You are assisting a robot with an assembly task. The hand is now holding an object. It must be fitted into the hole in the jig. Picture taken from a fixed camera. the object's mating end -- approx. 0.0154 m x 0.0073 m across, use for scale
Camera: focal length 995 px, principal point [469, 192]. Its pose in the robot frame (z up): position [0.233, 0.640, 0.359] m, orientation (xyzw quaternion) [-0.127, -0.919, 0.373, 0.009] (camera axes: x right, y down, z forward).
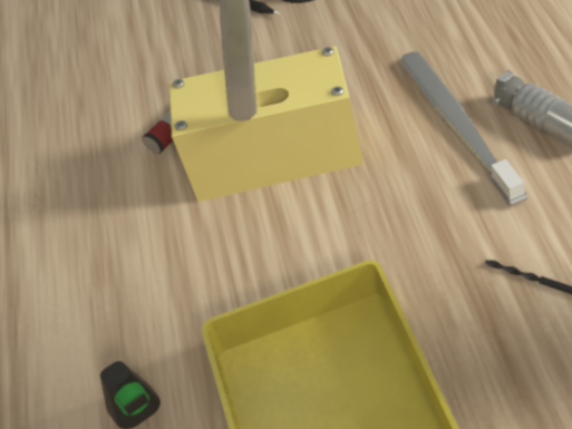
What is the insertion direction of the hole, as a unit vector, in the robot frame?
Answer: [0.00, 0.00, -1.00]

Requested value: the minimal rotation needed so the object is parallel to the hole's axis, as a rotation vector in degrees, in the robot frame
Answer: [0, 11, 0]

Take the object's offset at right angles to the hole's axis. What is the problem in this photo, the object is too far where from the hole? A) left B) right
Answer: A

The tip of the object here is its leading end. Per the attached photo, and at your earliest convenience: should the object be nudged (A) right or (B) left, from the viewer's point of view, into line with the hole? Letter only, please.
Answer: A

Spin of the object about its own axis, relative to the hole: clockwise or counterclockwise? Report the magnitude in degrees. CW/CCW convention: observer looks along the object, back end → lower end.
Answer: counterclockwise, 3 degrees

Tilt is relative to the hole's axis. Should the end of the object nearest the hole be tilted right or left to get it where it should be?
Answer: right

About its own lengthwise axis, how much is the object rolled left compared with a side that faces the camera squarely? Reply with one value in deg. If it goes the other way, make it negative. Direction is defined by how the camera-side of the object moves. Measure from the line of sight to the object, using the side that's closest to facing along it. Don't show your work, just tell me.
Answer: -5

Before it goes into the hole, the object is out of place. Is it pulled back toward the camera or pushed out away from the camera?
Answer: Pulled back

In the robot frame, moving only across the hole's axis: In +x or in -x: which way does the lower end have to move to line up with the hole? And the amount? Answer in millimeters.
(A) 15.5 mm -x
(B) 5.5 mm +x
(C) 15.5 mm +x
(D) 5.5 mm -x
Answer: A

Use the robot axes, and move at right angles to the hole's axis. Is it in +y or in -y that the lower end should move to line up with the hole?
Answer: -y

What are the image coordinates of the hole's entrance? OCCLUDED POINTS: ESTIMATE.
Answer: [269, 97]

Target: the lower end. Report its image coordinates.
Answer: [243, 118]

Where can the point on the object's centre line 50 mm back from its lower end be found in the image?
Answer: [237, 41]

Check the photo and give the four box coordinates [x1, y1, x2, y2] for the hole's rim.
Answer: [250, 87, 288, 107]

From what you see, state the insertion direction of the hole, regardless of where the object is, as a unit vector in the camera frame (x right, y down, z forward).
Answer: [0.08, 0.69, 0.72]

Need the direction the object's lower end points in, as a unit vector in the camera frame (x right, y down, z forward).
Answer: [-0.10, 0.72, 0.69]

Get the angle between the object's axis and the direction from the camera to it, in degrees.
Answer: 50 degrees

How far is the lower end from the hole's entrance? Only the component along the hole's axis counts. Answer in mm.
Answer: 1.8 mm

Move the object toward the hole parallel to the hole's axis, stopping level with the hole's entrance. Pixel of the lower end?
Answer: [243, 120]
